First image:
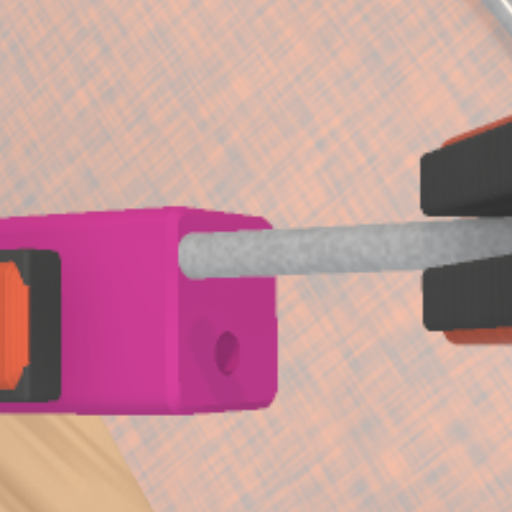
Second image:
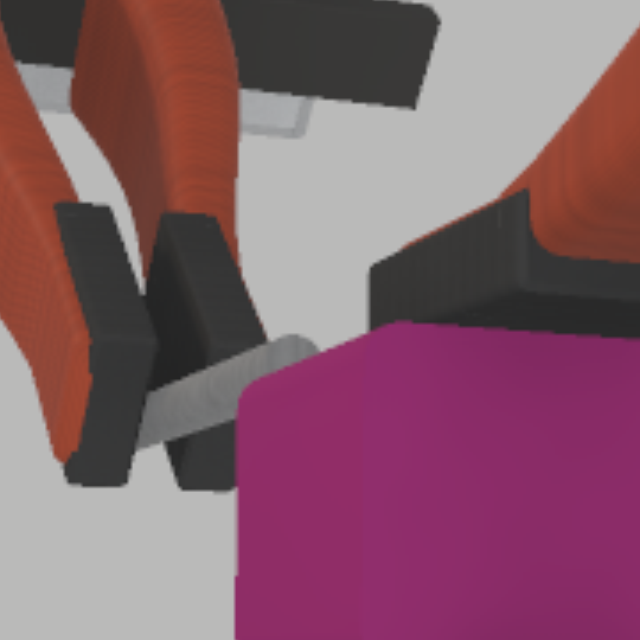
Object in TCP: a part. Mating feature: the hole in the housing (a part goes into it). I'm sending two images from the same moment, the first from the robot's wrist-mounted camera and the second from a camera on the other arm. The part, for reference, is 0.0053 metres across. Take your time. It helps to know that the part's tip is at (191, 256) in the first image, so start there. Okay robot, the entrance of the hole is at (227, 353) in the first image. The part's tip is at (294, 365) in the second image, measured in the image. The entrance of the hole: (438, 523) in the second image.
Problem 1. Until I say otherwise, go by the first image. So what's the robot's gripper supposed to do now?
Move the part 11.9 mm down in the image and 12.6 mm away from the camera. Then guide it straight in.
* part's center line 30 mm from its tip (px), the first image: (418, 246)
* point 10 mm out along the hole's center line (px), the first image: (295, 352)
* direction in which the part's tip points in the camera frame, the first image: [-0.89, 0.02, 0.45]
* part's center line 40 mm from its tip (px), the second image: (167, 413)
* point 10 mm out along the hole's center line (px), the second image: (393, 530)
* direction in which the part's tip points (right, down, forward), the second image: [0.36, -0.01, -0.93]
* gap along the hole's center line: 4.1 mm
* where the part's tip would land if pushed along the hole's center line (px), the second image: (310, 359)
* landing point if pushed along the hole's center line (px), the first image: (163, 257)

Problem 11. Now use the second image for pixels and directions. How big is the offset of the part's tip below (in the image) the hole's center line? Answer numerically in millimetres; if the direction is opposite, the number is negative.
-15.8

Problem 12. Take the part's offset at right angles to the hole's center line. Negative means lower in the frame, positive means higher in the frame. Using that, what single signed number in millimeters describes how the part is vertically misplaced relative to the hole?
+15.8 mm
